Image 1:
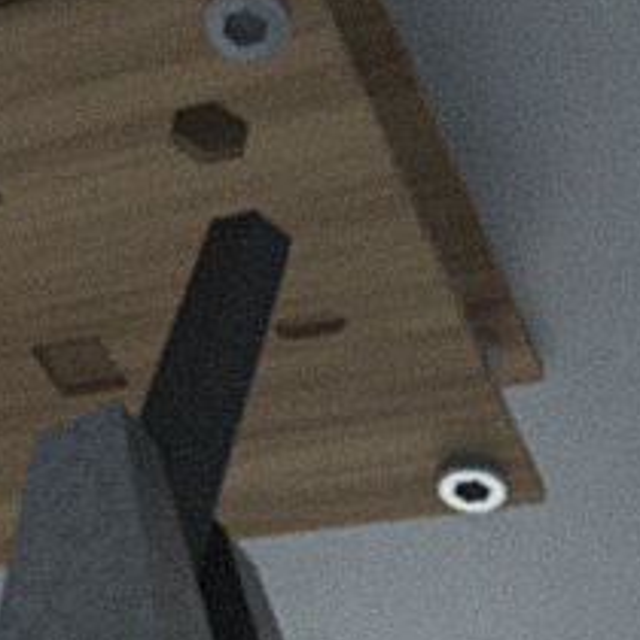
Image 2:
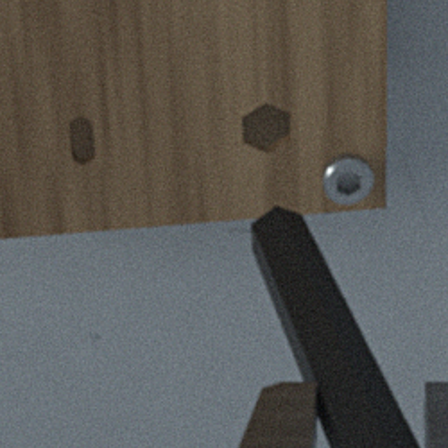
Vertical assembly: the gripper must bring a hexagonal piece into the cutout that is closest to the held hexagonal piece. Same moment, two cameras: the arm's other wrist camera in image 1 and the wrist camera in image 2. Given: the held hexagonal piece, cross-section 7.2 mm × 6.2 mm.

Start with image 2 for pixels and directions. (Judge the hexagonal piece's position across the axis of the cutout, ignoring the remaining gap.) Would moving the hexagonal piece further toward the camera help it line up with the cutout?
Yes
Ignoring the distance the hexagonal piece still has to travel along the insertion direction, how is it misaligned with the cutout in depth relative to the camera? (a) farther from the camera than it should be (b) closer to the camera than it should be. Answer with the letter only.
a
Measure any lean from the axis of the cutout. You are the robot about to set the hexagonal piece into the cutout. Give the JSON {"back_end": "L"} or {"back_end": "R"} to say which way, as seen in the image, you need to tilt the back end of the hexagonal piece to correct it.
{"back_end": "L"}
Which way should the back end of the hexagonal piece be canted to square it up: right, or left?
It should be canted left.
